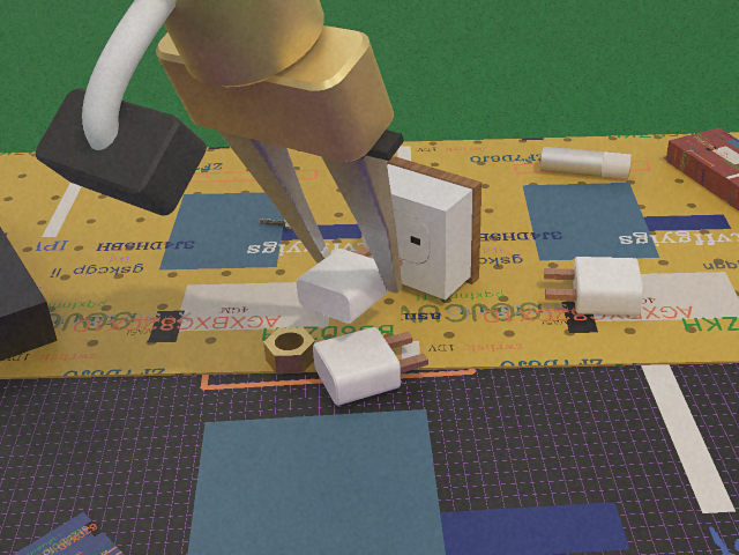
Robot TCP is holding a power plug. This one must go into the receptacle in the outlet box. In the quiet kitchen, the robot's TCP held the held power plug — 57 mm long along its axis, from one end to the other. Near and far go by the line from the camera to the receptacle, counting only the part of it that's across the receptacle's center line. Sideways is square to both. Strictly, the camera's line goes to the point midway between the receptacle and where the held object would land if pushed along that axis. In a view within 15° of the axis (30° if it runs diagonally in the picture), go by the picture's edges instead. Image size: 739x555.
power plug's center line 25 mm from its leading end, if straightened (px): [357, 275]

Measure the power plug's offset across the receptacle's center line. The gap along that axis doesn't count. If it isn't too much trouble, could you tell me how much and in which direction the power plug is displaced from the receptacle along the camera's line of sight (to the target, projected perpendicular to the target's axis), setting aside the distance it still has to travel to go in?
4.4 mm toward the camera

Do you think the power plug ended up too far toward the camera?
Yes
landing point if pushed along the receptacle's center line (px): [406, 235]
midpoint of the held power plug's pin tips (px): [382, 255]
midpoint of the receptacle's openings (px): [400, 235]
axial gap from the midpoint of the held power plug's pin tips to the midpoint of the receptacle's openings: 25.5 mm
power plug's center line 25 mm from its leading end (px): [357, 274]

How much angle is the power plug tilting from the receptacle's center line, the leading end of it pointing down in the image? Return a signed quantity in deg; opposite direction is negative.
1
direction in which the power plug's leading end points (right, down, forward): [0.59, -0.46, 0.67]
